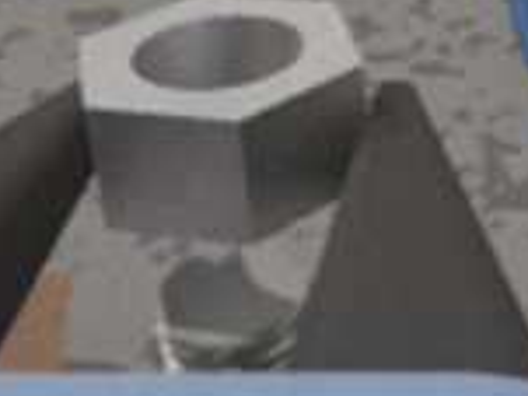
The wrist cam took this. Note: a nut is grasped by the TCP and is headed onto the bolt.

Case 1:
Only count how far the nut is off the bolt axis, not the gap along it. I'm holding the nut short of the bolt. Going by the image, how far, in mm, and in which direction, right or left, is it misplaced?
3 mm, right
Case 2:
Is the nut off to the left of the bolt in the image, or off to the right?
It's off to the right.
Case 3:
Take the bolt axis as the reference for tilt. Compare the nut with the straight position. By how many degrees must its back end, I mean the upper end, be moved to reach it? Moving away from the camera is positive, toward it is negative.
-8°
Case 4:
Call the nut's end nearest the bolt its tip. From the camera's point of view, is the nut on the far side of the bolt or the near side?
The far side
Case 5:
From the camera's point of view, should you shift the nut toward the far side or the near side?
The near side
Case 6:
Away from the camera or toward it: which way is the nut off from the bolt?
away
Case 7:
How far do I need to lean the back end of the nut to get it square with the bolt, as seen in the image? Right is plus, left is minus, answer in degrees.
-3°
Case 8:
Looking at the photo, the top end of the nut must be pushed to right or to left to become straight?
left
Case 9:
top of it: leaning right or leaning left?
right
